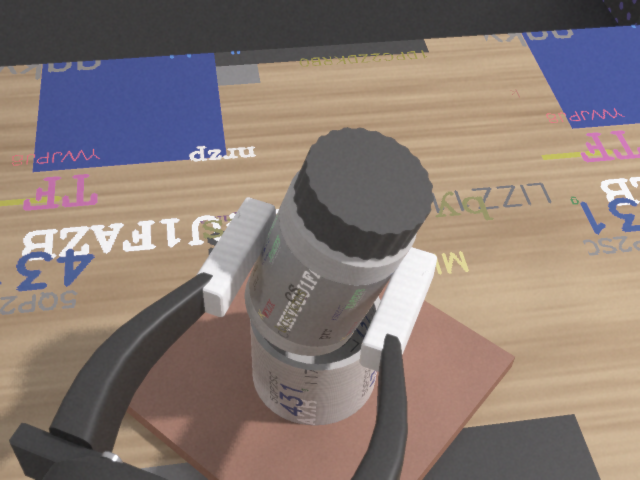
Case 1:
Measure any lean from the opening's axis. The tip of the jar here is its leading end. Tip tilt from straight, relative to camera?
5.2° away from the camera.
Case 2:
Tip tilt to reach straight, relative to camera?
5.2° toward the camera.
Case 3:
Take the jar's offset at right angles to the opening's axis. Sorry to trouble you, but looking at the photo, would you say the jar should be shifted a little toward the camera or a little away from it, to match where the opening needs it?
away
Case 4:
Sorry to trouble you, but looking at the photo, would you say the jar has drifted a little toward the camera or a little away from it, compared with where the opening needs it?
toward
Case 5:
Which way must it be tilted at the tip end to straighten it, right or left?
right
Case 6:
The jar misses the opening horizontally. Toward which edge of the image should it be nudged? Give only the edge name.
right
